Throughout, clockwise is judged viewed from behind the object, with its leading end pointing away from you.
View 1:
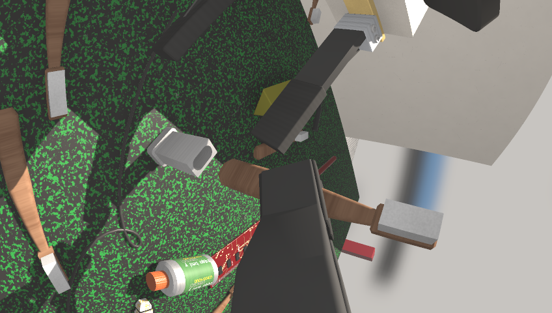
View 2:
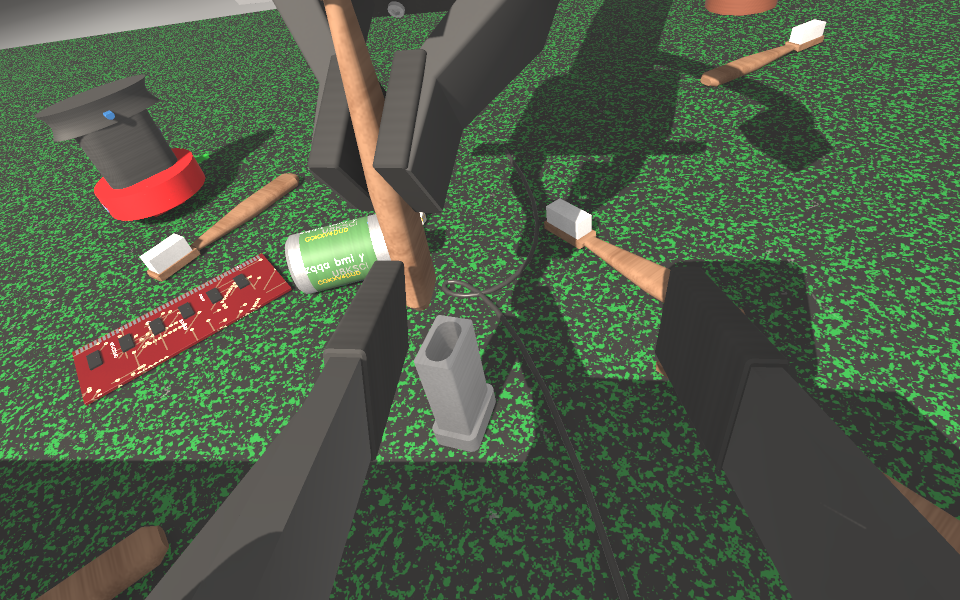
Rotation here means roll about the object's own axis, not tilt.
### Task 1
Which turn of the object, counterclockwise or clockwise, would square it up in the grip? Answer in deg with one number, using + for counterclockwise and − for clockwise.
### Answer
-6

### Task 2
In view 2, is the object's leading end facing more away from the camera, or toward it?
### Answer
Away

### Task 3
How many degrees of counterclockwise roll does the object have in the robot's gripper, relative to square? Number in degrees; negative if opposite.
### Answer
6
